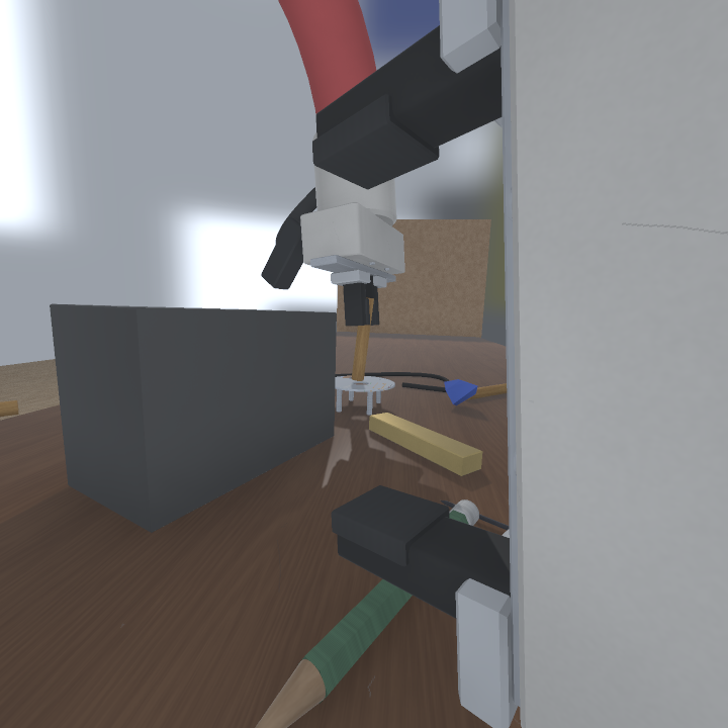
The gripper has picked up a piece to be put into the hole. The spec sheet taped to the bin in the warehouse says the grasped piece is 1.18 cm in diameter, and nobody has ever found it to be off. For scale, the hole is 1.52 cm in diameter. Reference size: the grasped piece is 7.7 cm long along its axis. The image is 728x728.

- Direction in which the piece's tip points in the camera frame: [-0.12, 0.97, 0.21]
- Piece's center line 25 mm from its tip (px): [360, 353]
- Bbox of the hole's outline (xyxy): [352, 381, 368, 384]
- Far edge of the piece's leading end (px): [357, 377]
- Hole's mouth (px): [360, 383]
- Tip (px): [357, 379]
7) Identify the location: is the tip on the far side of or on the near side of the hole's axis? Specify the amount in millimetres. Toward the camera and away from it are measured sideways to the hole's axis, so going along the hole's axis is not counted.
Unclear from this view: somewhere between 18.0 mm to the near side and 2.0 mm to the far side. A closer look or another angle would help.
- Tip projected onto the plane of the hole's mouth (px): [357, 383]
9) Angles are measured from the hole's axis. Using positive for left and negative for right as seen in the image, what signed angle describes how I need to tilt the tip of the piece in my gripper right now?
-5°
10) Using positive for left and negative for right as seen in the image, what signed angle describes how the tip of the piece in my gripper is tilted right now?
5°
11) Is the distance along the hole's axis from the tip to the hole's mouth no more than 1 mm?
No
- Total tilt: 6°
